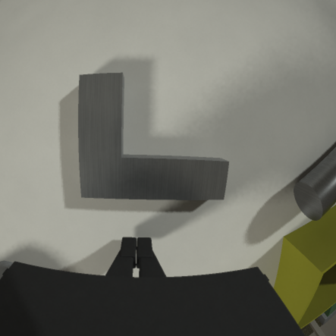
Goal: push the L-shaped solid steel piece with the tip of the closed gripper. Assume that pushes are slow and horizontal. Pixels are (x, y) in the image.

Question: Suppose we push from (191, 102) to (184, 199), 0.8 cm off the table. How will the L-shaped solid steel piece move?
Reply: It slides, and turns clockwise by about 30° (seen from above).
